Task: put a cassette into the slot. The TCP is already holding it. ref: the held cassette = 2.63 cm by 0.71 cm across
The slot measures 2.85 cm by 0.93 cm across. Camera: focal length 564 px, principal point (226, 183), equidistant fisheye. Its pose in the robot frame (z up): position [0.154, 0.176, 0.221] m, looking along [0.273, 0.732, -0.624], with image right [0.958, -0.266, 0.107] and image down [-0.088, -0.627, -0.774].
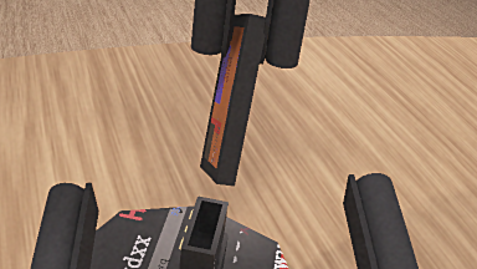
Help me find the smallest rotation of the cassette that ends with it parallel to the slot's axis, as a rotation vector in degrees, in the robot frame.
[23, -12, 0]

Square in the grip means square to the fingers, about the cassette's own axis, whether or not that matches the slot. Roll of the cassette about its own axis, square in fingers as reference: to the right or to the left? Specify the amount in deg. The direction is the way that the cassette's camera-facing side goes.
right, 22°

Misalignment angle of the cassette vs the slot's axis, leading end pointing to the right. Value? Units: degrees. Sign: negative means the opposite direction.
-4

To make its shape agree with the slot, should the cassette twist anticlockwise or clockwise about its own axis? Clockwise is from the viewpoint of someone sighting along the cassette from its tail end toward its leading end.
clockwise

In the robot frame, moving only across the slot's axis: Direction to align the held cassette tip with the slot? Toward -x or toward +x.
-x

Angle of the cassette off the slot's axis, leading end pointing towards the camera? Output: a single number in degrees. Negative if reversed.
26

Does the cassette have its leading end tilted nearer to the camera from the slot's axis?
yes

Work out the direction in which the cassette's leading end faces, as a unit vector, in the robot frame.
[-0.21, -0.39, -0.90]

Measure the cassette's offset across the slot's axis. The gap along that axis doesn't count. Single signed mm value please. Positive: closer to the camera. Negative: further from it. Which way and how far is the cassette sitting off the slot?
-1.1

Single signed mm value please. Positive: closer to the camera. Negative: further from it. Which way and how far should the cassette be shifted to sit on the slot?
1.1

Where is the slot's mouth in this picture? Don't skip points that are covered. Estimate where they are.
(205, 224)

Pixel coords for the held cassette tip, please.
(216, 176)

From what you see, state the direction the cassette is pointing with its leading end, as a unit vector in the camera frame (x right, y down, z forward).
[-0.19, 0.96, 0.22]

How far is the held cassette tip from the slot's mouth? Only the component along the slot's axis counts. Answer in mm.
24.7 mm

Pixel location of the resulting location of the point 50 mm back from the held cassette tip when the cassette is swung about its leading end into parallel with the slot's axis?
(230, 60)

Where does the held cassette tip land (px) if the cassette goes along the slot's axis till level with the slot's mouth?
(210, 222)
